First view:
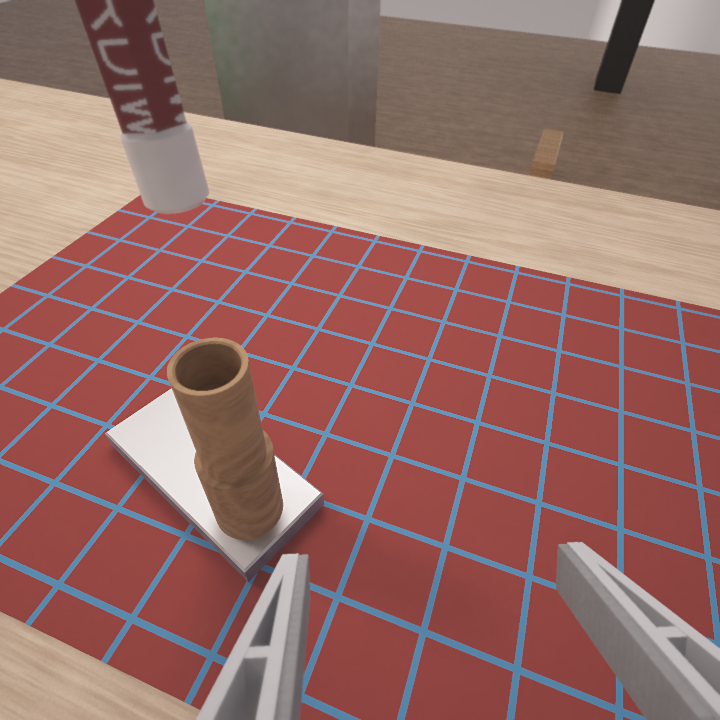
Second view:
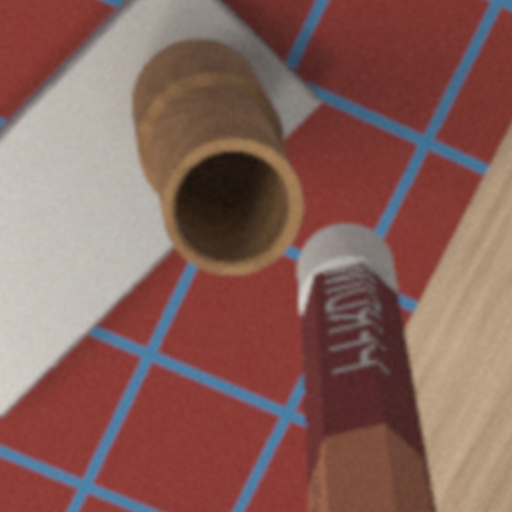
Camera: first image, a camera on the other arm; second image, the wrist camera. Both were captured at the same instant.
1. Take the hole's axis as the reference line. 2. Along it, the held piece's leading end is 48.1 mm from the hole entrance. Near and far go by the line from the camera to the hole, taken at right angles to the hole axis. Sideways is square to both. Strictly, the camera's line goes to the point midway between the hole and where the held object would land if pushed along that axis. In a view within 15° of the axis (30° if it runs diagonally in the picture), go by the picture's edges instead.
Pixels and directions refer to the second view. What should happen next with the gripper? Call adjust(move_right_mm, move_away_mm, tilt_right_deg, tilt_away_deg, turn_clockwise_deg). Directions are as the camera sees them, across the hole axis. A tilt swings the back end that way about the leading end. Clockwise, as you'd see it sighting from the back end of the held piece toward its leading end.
adjust(-10.2, 2.0, 7, -2, 0)
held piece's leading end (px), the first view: (178, 202)
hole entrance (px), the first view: (208, 364)
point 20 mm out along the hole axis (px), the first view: (189, 302)
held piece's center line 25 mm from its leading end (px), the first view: (122, 23)
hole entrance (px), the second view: (232, 207)
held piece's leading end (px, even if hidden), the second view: (345, 265)
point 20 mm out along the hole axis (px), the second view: (245, 247)
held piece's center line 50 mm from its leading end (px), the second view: (367, 471)
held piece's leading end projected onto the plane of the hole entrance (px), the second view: (294, 166)
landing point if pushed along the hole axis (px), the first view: (228, 390)
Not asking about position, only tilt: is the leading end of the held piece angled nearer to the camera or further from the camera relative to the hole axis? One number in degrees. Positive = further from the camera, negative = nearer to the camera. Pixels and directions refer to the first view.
-7
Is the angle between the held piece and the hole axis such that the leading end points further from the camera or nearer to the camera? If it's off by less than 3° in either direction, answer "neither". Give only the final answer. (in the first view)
nearer
